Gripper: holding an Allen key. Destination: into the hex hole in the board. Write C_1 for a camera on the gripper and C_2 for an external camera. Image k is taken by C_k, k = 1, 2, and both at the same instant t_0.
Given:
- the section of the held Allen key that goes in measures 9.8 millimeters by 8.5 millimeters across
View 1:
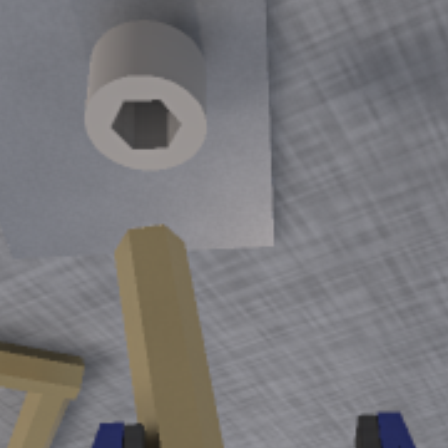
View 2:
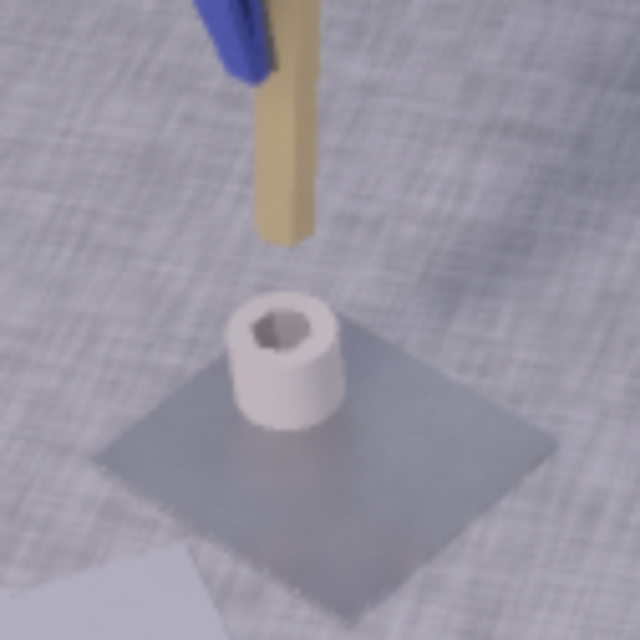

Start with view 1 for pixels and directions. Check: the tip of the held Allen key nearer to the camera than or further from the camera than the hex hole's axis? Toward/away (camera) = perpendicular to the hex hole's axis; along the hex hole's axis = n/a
Further
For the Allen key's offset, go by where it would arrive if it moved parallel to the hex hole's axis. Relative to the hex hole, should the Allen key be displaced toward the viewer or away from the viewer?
Toward the viewer
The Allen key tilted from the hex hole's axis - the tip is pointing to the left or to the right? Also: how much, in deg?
Left, 9 degrees
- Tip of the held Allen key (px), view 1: (149,244)
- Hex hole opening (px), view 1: (146,125)
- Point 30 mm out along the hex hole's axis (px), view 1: (139,279)
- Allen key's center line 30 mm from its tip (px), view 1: (179,428)
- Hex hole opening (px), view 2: (281,329)
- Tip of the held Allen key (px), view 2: (283,231)
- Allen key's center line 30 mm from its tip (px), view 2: (286,56)
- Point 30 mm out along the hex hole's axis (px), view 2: (258,176)
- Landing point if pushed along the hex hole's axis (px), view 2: (298,336)
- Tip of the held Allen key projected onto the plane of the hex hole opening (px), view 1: (153,142)
